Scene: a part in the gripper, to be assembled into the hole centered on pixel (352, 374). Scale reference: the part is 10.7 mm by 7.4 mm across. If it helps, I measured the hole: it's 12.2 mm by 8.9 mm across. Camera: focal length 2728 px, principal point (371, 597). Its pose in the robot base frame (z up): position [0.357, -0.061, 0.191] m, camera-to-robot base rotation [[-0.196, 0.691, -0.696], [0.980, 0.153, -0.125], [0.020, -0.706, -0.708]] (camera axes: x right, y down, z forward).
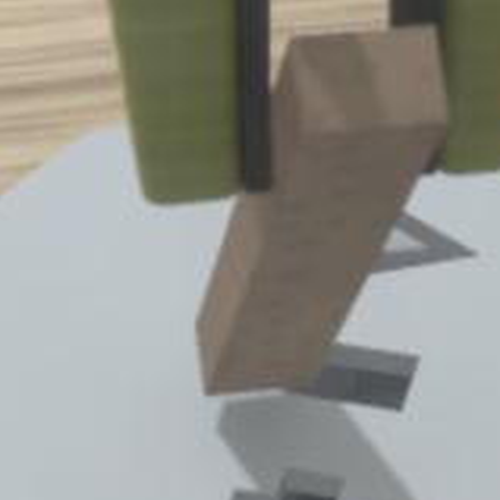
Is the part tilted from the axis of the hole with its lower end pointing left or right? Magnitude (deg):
left, 8 degrees
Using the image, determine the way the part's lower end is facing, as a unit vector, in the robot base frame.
[-0.52, -0.25, -0.82]
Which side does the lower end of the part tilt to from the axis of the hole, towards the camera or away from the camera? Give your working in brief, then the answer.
If it were straight, the part would be seen about 50° from end-on
It's seen about 17° from end-on
Its top leans 50 - 17 = 33° towards the camera, so its lower end points away from the camera
So: away
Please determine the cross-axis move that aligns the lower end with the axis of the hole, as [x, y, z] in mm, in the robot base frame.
[-5.4, 8.9, 0.0]
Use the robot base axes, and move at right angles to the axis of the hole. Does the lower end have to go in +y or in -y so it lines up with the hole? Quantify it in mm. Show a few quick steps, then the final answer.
Move right ≈ 9.8 mm, along [-0.21, 0.98, 0.00]
Move away from the camera ≈ 3.4 mm, along [-0.98, -0.21, 0.00]
y: 9.8 × 0.98 + 3.4 × -0.21 = 8.9 mm
So: +y, 8.9 mm
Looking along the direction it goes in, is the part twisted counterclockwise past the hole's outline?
Yes.
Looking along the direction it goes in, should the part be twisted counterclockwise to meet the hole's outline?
No.
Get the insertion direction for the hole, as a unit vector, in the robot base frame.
[0.00, 0.00, -1.00]
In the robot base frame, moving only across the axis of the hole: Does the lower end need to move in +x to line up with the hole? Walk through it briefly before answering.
Move right ≈ 9.8 mm, along [-0.21, 0.98, 0.00]
Move away from the camera ≈ 3.4 mm, along [-0.98, -0.21, 0.00]
x: 9.8 × -0.21 + 3.4 × -0.98 = -5.4 mm
So: no
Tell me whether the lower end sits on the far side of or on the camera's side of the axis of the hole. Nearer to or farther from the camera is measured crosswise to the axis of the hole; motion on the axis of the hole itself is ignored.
camera's side
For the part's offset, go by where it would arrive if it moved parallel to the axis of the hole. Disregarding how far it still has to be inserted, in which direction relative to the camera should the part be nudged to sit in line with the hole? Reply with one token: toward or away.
away
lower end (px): (253, 355)
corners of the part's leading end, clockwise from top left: (194, 324), (301, 314), (311, 386), (204, 396)
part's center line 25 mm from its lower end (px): (285, 279)
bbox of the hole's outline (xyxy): [282, 337, 420, 412]
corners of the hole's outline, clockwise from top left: (304, 337), (420, 356), (401, 412), (282, 392)
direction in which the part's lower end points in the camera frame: [-0.16, 0.19, 0.97]
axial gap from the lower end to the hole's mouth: 5.2 mm
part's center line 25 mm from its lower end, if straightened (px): (250, 145)
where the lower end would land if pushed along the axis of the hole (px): (253, 395)
